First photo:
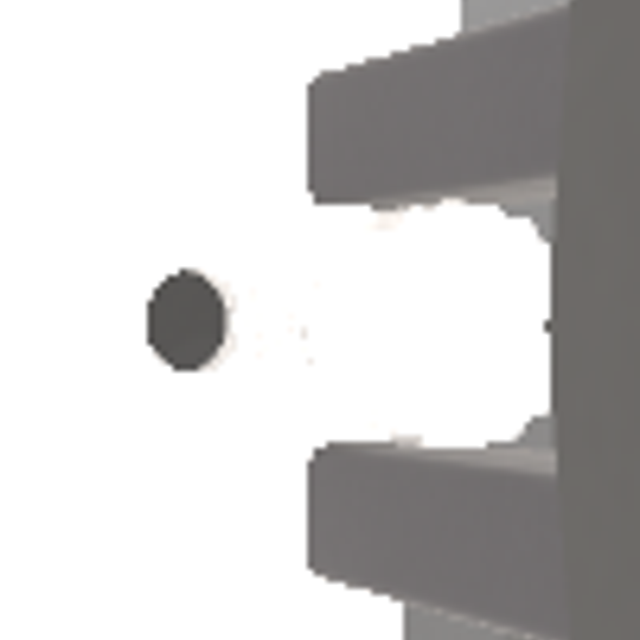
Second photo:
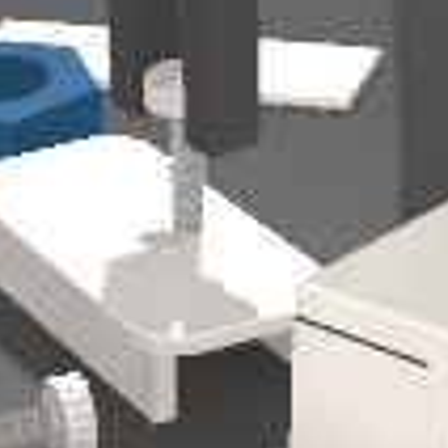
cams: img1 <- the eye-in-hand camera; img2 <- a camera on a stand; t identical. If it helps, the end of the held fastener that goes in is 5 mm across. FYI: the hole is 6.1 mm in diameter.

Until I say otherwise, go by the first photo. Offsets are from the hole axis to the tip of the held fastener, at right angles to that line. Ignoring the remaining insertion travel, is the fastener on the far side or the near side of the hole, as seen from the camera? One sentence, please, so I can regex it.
It is on the far side.
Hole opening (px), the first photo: (194, 321)
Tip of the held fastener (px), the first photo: (271, 318)
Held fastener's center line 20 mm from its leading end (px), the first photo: (424, 323)
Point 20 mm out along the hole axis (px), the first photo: (340, 320)
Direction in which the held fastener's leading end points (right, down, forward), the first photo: [-0.24, -0.02, 0.97]
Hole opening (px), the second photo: (160, 238)
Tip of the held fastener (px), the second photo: (187, 228)
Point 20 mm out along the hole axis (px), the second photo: (160, 110)
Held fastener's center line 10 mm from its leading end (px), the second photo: (186, 165)
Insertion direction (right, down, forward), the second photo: [0.10, 0.84, 0.54]
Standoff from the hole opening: 0 mm
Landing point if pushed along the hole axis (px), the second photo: (187, 229)
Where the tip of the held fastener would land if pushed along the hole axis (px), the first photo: (270, 318)
